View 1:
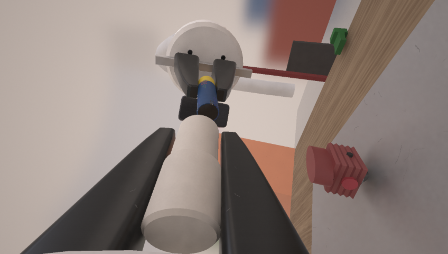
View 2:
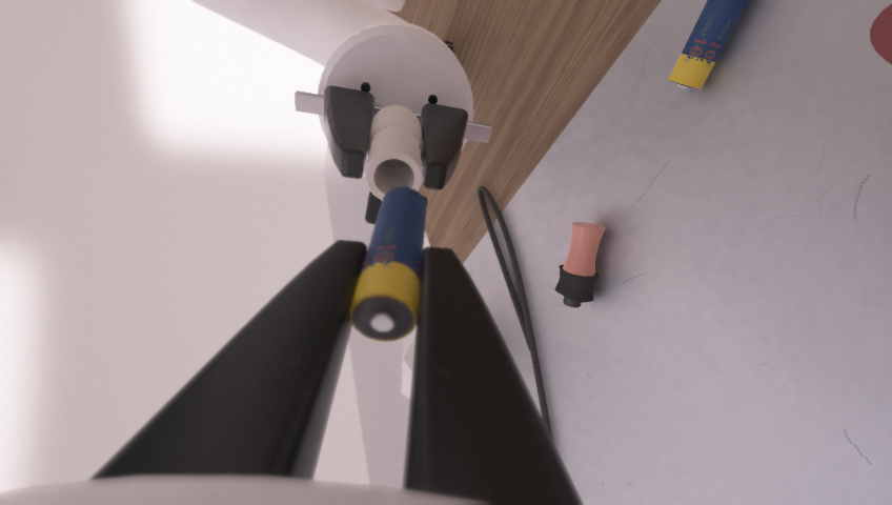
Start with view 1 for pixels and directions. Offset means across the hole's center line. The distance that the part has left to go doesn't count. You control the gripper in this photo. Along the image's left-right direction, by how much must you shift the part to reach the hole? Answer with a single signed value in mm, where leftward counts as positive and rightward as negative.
+4 mm
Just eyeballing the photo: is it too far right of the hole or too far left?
It's too far right.
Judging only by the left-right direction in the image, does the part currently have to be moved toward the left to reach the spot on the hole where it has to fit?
Yes
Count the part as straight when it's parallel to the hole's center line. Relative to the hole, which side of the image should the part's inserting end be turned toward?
Left
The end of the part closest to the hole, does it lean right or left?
It leans right.
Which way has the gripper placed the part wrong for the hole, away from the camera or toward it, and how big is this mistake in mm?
Away from the camera, 1 mm.
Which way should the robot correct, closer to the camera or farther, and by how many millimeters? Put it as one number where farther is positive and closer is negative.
-1 mm
